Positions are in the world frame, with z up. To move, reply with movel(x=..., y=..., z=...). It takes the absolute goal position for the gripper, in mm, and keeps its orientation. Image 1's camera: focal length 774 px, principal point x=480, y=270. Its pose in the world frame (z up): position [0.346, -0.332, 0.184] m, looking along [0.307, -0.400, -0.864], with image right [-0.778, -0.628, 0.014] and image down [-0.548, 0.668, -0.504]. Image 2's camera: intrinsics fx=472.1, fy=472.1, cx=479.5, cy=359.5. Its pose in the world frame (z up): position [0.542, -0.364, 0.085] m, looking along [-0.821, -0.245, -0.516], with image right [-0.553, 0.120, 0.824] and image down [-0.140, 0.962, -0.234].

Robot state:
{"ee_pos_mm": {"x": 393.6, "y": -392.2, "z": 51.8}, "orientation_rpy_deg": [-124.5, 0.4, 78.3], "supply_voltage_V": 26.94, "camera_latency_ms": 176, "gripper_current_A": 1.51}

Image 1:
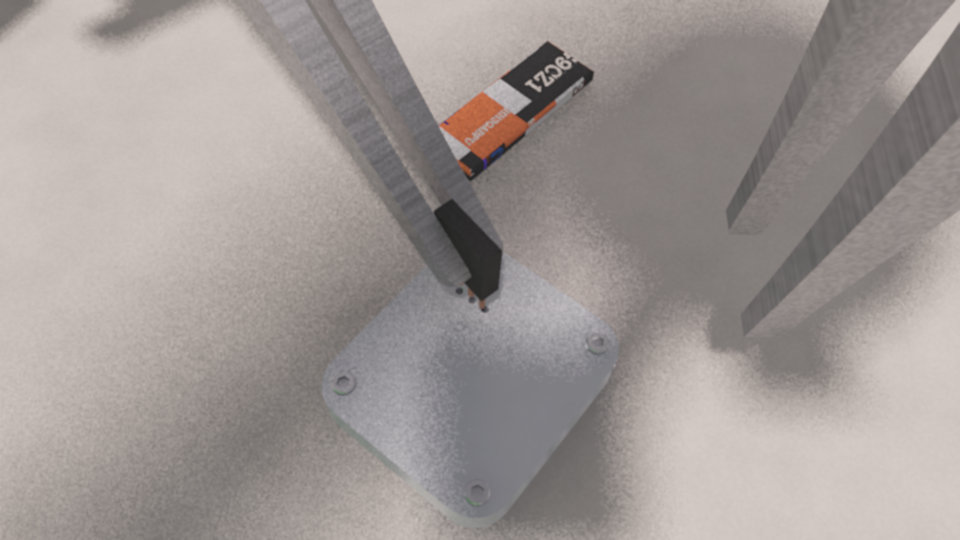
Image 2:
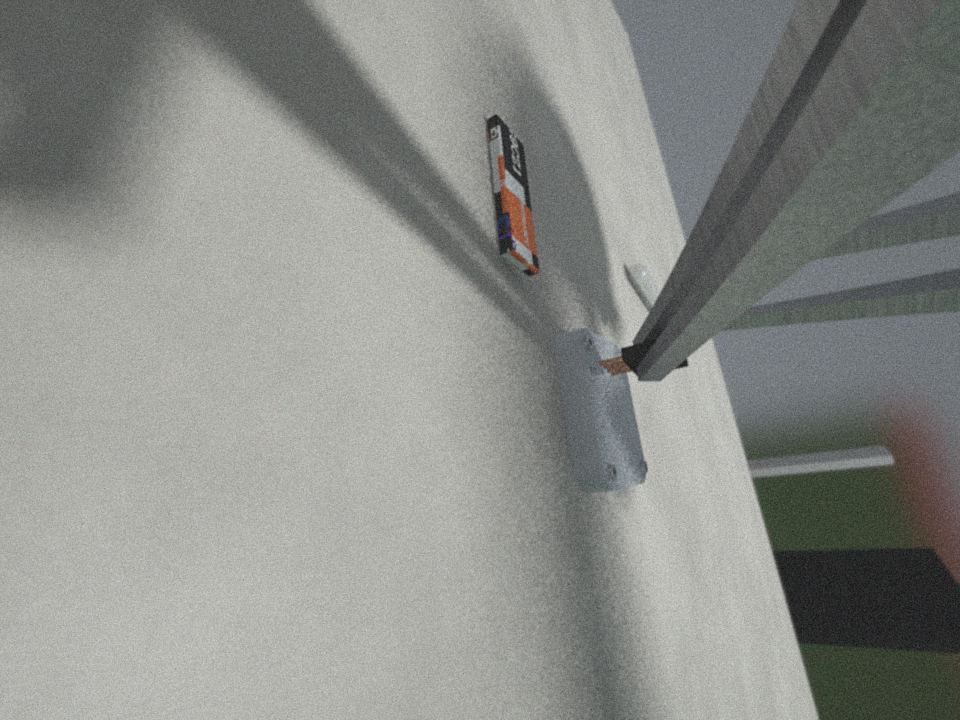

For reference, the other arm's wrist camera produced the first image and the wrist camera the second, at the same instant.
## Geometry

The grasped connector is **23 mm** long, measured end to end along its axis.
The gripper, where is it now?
{"x": 393.6, "y": -392.2, "z": 51.8}
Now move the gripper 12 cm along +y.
movel(x=393.6, y=-272.2, z=51.8)
